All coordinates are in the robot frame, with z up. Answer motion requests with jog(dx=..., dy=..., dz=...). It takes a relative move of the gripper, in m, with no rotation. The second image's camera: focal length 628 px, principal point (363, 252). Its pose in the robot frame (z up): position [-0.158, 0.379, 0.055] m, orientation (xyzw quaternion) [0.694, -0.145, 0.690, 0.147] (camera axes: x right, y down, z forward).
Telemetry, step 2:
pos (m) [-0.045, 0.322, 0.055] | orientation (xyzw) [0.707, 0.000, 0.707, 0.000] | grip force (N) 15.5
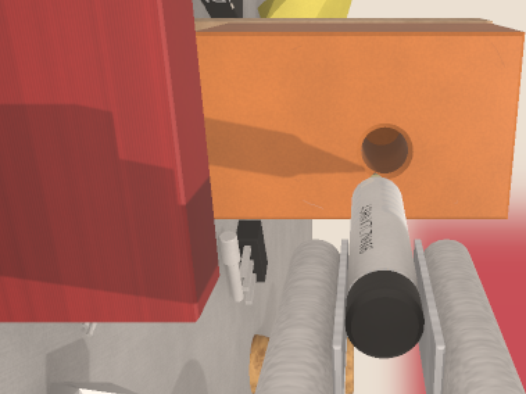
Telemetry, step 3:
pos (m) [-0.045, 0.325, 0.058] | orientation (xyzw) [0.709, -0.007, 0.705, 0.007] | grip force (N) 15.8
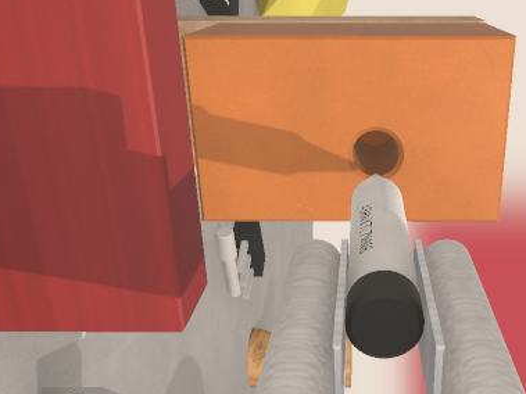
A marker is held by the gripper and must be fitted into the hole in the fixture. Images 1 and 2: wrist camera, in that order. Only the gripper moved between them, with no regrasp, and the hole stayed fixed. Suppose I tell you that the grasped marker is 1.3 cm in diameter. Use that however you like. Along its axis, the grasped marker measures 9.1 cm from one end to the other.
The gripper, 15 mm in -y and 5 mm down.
jog(dx=0.000, dy=-0.015, dz=-0.005)
